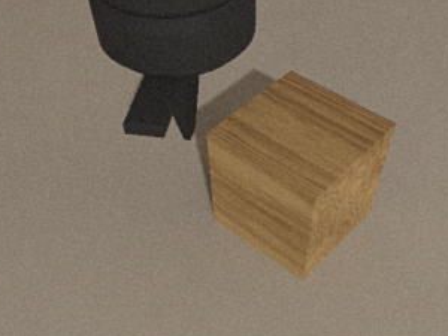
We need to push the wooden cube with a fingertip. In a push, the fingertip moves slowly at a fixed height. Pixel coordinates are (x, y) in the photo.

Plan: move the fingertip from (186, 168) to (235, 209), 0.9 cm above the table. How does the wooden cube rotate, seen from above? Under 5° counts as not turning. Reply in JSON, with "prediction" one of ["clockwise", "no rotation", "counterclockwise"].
{"prediction": "counterclockwise"}
